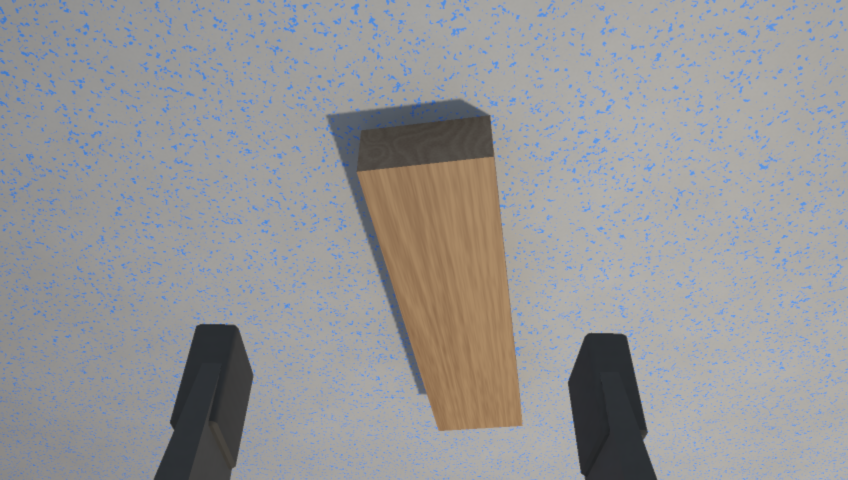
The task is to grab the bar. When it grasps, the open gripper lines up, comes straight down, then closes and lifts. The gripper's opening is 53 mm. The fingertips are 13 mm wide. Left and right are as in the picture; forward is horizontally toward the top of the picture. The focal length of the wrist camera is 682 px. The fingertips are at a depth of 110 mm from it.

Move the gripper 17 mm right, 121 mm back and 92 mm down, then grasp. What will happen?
It's held firmly, and lifts cleanly.

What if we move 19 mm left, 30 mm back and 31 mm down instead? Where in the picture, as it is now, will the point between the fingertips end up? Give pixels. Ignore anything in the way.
(333, 303)

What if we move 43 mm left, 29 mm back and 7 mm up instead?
(182, 469)

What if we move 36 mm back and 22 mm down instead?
(416, 354)
